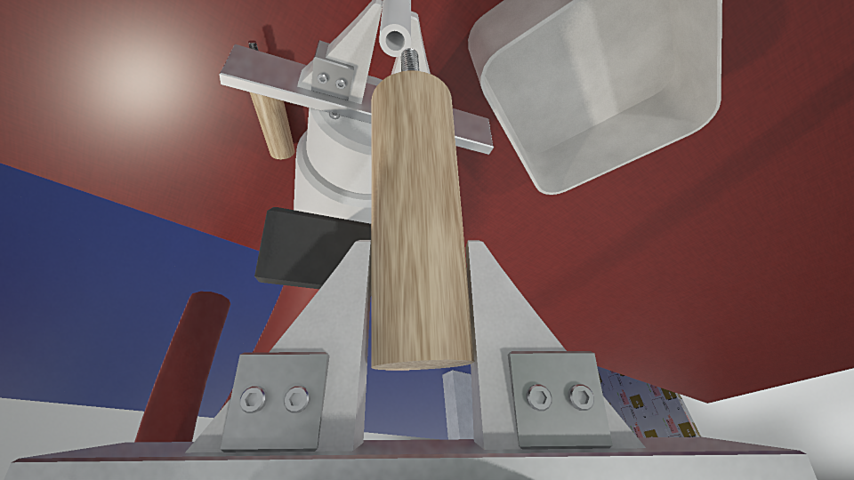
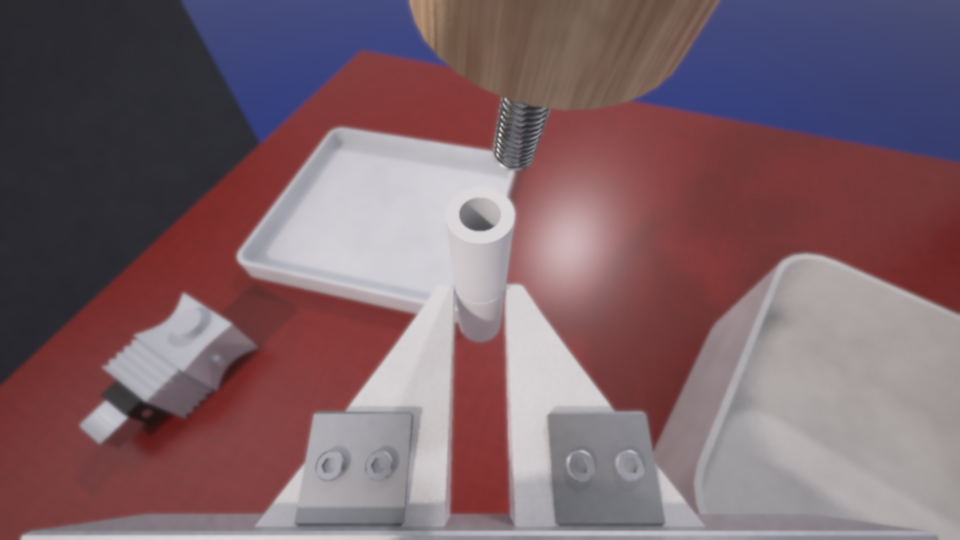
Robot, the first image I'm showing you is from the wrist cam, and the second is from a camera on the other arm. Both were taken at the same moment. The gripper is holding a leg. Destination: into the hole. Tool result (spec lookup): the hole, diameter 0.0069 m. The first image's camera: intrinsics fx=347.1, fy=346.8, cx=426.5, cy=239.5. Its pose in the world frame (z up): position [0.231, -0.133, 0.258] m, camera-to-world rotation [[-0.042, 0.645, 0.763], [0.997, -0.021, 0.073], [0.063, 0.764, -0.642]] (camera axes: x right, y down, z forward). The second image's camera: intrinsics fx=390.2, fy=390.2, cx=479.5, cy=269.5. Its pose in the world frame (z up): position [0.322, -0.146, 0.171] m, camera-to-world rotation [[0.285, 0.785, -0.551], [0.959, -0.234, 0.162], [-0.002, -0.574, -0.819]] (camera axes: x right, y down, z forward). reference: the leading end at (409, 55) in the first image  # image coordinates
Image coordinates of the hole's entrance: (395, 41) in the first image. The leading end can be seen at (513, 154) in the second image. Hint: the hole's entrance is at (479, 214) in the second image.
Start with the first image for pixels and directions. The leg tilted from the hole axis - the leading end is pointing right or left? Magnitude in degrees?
left, 2 degrees
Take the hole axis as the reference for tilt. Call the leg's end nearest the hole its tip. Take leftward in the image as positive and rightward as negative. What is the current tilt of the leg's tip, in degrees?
2°
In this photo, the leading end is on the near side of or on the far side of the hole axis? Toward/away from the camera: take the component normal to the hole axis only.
near side
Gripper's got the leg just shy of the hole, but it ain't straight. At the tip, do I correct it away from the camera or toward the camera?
Away
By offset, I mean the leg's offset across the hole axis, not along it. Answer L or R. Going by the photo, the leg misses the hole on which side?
R
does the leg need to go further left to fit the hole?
yes
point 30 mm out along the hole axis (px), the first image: (392, 91)
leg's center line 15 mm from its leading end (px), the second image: (535, 64)
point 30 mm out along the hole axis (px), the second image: (479, 22)
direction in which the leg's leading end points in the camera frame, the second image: [-0.08, 0.34, 0.94]
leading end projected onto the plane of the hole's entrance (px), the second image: (508, 202)
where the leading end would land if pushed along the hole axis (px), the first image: (409, 39)
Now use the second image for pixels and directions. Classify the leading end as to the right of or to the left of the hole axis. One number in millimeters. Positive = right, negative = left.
4
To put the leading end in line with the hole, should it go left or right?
left
